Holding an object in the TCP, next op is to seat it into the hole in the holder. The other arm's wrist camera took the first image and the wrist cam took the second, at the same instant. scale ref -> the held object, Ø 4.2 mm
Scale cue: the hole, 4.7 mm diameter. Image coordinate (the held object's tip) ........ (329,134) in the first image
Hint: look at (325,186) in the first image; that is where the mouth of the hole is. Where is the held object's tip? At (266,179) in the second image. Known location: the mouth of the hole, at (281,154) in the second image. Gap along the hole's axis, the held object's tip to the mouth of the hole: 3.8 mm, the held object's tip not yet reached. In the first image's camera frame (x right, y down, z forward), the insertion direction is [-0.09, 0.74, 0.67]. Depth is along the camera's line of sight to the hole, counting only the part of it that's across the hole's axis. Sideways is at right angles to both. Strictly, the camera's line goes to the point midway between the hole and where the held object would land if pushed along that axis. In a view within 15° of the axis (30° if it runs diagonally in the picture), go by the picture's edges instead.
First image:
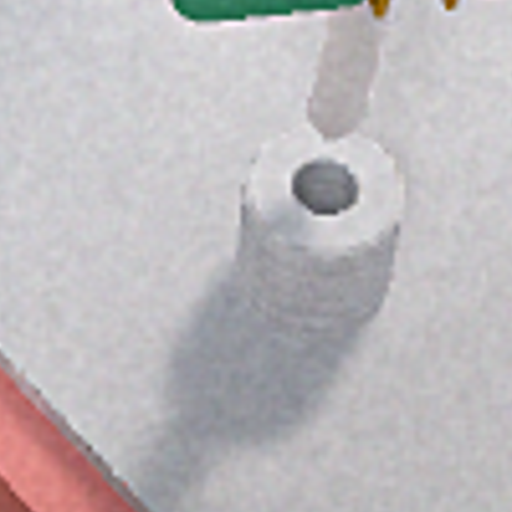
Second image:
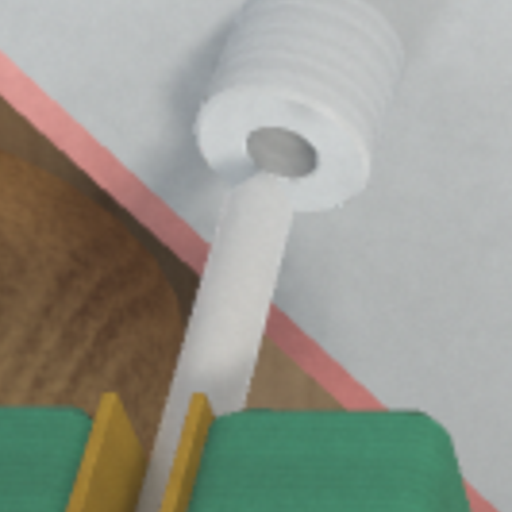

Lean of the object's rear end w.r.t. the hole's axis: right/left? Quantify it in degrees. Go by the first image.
Right, 4 degrees
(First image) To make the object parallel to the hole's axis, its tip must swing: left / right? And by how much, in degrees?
Right, 4 degrees
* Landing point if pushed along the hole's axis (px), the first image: (325,166)
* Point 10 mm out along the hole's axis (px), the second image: (240,268)
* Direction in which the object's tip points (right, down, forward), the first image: [-0.16, 0.74, 0.65]
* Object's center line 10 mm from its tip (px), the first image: (352,44)
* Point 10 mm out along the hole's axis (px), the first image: (337,100)
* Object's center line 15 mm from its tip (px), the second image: (217,360)
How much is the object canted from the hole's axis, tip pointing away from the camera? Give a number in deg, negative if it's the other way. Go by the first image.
-1
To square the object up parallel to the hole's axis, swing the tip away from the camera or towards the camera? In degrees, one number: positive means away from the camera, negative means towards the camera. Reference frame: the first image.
1
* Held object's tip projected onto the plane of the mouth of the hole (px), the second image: (282,137)
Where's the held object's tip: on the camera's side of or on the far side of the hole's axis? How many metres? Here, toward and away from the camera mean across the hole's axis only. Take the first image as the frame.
Far side, 0.0017 m
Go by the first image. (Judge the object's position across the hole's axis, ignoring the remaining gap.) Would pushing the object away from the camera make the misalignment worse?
Yes
